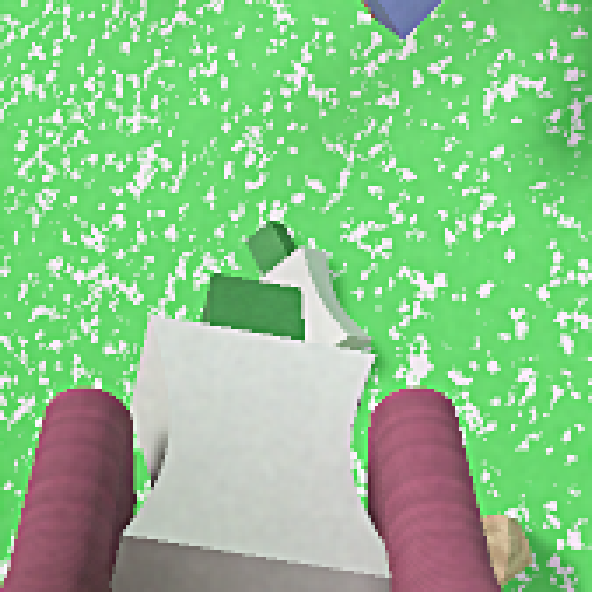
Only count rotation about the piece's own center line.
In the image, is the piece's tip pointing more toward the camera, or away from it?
Away
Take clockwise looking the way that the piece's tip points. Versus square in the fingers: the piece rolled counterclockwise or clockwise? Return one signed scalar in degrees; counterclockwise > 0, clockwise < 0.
-12
